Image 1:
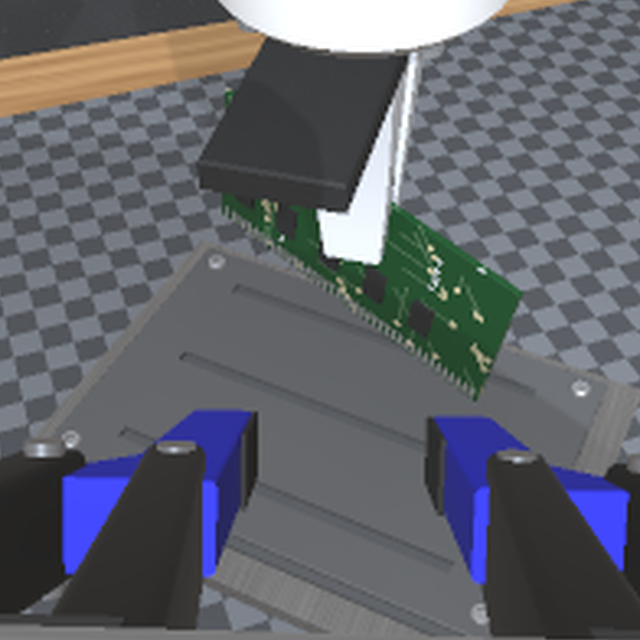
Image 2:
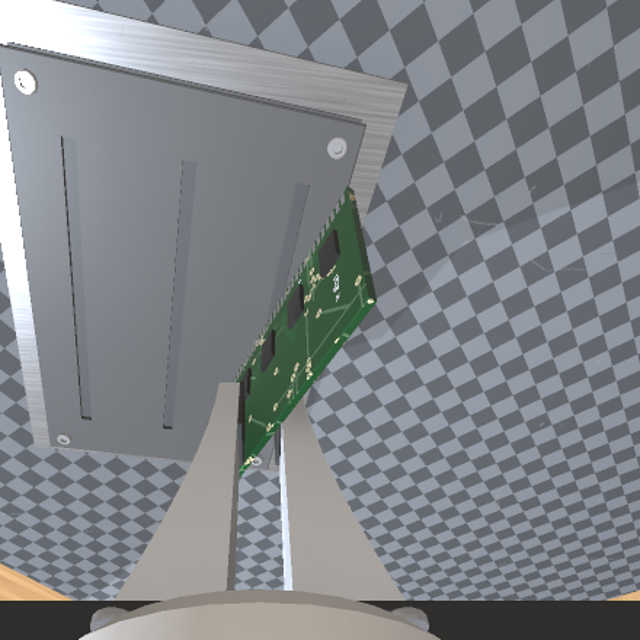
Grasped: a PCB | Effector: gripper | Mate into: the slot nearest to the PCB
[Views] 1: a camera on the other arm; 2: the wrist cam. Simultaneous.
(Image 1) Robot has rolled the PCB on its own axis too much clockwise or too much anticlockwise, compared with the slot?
clockwise

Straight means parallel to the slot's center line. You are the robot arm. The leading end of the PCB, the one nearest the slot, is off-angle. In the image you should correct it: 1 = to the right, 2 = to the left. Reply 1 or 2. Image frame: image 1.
1

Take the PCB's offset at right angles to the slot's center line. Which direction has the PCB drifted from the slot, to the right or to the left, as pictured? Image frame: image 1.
It has drifted to the left.

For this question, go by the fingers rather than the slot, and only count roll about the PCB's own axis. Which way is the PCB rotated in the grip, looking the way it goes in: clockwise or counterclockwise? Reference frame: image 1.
clockwise

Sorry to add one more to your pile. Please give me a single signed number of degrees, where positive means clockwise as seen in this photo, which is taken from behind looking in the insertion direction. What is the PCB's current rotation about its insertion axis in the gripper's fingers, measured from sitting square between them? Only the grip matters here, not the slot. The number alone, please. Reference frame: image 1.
25

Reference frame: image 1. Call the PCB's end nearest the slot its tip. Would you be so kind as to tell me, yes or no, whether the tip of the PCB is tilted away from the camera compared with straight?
Yes
